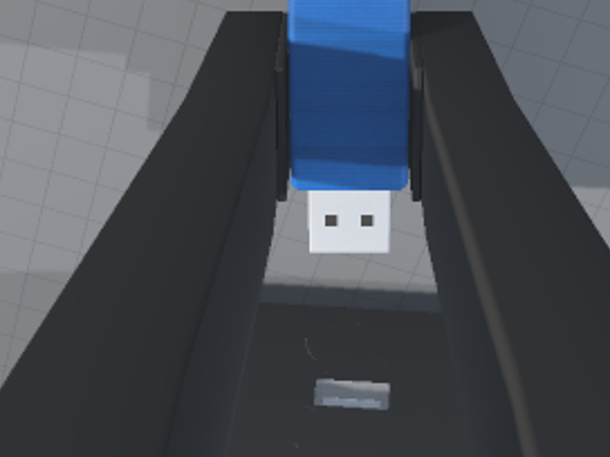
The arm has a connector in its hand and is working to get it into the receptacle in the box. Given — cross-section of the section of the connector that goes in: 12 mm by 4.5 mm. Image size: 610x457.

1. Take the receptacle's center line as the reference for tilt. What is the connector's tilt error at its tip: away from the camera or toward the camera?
The tip is off by 7° toward the camera.

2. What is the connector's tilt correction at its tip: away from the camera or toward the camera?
The tip needs 7° away from the camera.

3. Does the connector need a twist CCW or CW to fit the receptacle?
It needs a 3° twist CW.

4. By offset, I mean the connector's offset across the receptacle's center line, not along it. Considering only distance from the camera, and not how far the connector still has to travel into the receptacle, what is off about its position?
It is too close to the camera

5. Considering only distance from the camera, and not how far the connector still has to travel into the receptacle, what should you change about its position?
Move it farther from the camera

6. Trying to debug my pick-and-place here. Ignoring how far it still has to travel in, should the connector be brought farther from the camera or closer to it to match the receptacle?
Farther

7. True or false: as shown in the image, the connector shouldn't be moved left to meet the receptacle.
True

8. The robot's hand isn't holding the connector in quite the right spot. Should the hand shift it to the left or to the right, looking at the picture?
It should shift it to the right.

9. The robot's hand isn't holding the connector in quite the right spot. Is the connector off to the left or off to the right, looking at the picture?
It's off to the left.
